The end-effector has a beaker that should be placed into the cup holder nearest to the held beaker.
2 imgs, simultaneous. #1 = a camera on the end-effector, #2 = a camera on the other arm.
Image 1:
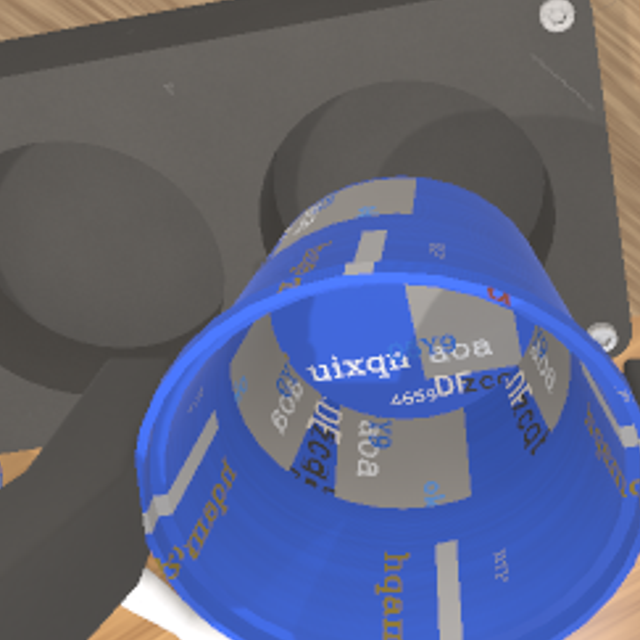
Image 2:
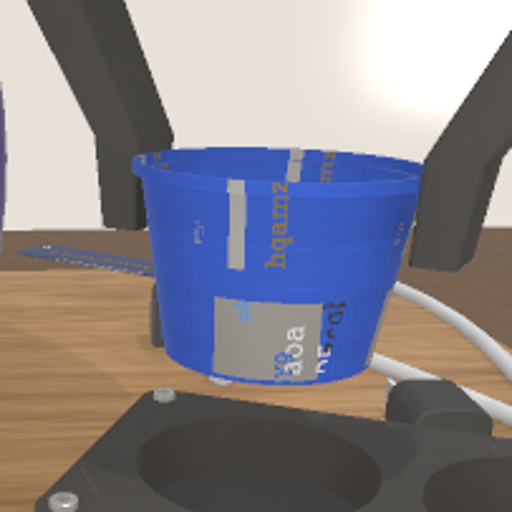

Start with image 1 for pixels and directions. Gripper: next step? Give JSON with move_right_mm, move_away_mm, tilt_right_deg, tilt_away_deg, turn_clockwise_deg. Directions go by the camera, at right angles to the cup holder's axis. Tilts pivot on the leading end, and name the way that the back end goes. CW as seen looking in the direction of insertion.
{"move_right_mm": 0.0, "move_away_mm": 0.0, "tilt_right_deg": 0, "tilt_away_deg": 0, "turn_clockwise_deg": 0}
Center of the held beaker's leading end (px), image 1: (403, 304)
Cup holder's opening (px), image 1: (407, 221)
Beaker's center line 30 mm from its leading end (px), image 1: (396, 469)
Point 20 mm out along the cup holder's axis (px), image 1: (404, 288)
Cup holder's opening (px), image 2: (257, 464)
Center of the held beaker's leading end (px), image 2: (266, 349)
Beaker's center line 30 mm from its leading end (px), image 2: (279, 186)
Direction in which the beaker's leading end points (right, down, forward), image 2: [-0.02, 0.92, 0.40]
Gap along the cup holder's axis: 24.0 mm
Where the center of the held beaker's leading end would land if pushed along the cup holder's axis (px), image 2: (257, 464)
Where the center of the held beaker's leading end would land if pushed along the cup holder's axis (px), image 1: (407, 221)
